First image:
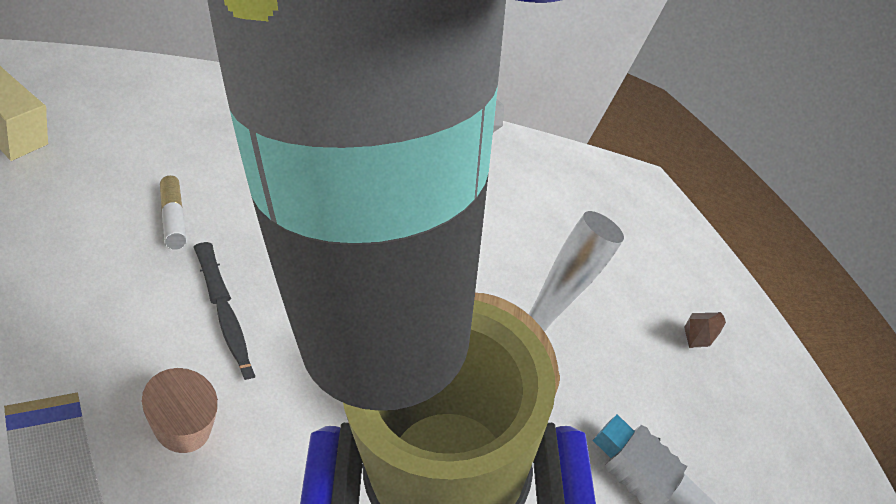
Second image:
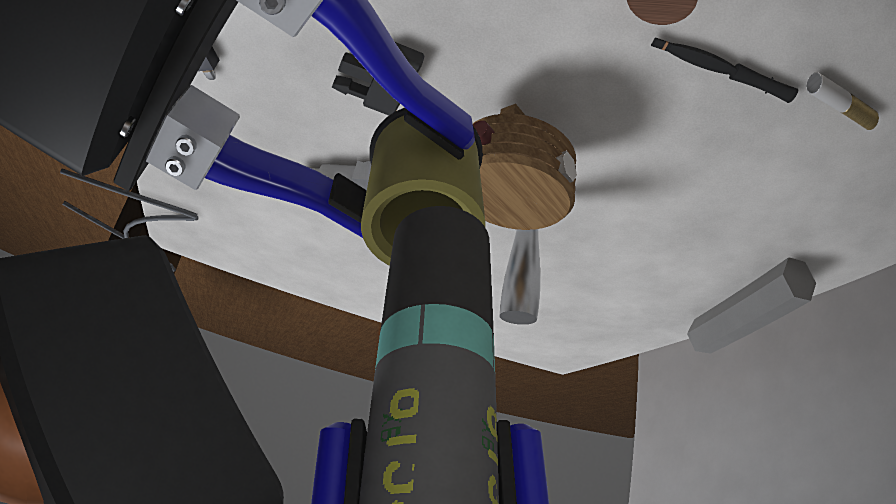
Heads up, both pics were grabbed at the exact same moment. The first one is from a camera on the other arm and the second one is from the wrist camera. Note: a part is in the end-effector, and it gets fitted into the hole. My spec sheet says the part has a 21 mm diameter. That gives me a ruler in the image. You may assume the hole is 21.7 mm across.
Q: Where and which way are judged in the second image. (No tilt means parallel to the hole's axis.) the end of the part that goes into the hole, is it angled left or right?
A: right
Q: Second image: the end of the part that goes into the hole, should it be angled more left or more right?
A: left
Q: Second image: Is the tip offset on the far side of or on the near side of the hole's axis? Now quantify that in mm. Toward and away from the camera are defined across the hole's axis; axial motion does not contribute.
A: 6.8 mm to the near side
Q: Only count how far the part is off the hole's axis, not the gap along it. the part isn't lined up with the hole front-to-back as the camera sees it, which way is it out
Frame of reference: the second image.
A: forward, toward the camera
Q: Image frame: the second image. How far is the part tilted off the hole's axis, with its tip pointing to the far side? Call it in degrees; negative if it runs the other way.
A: -1
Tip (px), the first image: (384, 336)
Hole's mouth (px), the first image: (448, 378)
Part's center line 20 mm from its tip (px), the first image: (372, 213)
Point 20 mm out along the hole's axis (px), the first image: (449, 284)
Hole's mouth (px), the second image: (423, 230)
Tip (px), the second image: (441, 242)
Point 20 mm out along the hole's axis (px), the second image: (421, 291)
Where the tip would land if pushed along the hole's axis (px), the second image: (441, 209)
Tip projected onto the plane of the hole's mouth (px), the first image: (391, 384)
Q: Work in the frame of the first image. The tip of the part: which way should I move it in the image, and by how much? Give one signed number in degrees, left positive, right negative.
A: -2°
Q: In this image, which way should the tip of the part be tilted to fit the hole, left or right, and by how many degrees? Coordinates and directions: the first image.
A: Right, 2 degrees
